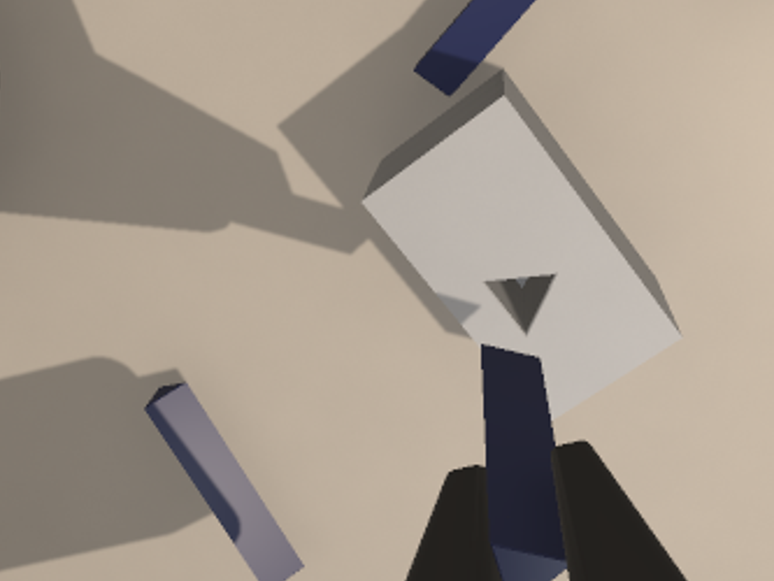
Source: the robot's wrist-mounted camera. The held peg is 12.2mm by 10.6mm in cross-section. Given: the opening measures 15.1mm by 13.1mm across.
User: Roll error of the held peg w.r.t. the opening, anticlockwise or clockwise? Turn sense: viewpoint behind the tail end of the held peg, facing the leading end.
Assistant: clockwise
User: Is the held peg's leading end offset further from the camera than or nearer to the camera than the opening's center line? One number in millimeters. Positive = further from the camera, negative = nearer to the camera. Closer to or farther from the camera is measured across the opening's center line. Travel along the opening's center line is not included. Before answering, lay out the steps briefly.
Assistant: Leading end at (505, 365), opening at (521, 297)
Gap along the axis ≈ 17.9 mm
Pushed straight in, it lands at (504, 329)
Its miss has a component of 31.0 px further from the camera
Scale that way ≈ 4.3 px/mm
Offset = 31.0 / 4.3 = 7.2 mm
Answer: +7.2
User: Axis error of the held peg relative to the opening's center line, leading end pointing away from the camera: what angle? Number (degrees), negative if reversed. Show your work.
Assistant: Leading end at (505, 365)
50 mm back along its center line: (520, 515)
If it were straight, that would be at (508, 510)
The difference has a component of 5.1 px further from the camera
At about 5.69 px/mm, that's 5.1 / 5.69 = 0.9 mm
Its tail end leans asin(0.9 / 50) = 1° that way, so its leading end points nearer to the camera
Answer: -1
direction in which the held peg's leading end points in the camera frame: [-0.01, -0.36, 0.93]
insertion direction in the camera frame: [0.03, -0.35, 0.94]
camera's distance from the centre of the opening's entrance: 20.5 cm
